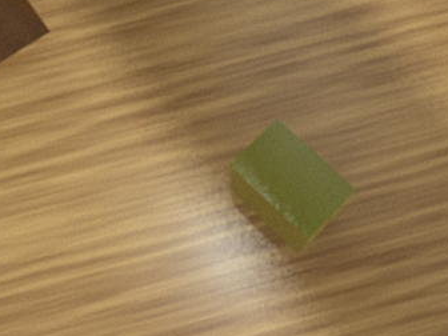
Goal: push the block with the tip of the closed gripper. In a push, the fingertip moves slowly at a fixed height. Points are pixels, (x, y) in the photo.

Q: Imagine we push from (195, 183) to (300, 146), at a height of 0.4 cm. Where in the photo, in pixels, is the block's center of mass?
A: (288, 190)

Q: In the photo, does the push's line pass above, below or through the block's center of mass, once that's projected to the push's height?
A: Above it

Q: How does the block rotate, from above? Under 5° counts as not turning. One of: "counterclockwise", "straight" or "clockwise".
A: clockwise
